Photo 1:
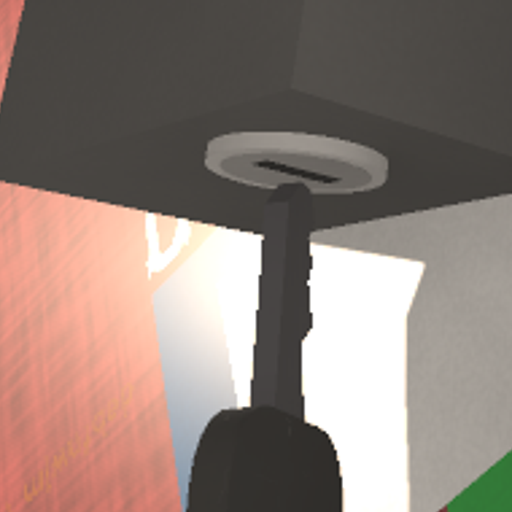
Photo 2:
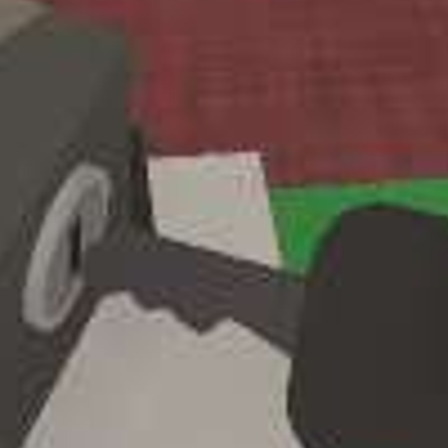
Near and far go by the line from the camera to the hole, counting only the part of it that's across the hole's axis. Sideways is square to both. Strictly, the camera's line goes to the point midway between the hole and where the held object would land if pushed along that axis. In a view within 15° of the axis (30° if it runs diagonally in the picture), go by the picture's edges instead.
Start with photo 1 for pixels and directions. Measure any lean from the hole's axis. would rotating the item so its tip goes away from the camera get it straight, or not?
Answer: no
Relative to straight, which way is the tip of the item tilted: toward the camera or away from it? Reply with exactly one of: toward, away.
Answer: away
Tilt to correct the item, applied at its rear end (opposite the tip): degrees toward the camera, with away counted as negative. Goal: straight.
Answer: -6°
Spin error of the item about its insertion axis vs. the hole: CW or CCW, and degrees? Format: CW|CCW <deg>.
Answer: CW 34
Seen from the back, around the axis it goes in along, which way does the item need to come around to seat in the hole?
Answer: Counterclockwise
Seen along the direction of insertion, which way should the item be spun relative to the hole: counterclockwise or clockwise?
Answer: It should be spun counterclockwise.
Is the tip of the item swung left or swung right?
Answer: It's swung left.
